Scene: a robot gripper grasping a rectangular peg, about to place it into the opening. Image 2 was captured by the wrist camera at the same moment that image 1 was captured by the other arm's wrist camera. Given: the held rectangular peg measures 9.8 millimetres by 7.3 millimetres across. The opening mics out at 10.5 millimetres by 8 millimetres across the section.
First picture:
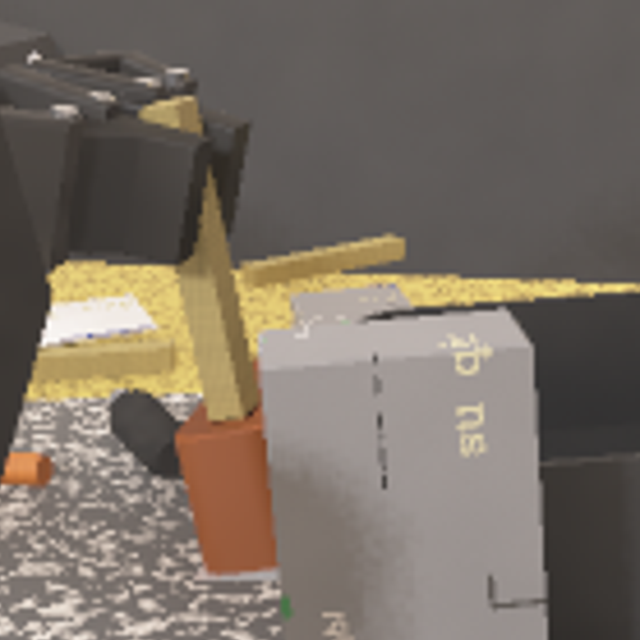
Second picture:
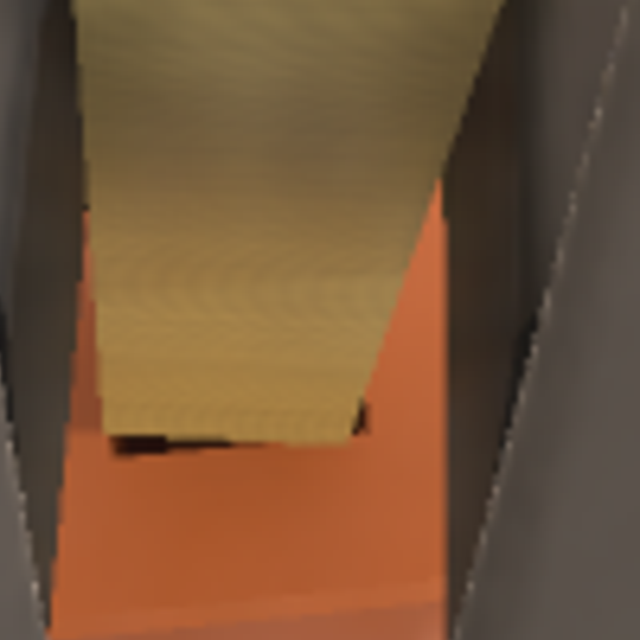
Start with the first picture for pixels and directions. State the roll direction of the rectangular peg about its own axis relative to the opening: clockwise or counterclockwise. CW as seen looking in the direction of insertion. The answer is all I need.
Clockwise

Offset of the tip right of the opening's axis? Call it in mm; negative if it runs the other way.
0

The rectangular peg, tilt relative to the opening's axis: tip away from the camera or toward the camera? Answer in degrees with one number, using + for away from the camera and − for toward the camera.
2

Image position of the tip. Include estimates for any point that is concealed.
(235,410)

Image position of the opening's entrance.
(236,412)

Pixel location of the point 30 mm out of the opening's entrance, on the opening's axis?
(204,267)

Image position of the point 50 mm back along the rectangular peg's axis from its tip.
(181,165)

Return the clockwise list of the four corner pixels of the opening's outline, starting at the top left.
(222,407), (261,401), (250,417), (210,423)

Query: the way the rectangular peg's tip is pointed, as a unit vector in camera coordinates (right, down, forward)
[0.17, 0.95, 0.26]

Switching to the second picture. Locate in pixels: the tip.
(228,350)

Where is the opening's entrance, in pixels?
(230,348)

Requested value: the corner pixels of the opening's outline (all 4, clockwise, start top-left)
(93,266), (347,240), (370,432), (111,458)

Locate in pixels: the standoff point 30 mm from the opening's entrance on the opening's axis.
(225,164)

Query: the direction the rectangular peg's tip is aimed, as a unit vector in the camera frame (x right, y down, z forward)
[0.00, 0.29, 0.96]

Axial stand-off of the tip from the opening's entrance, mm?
0 mm

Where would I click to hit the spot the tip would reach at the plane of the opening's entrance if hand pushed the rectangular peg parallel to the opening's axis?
(228,352)

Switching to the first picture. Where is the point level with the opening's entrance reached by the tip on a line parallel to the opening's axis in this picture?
(235,412)
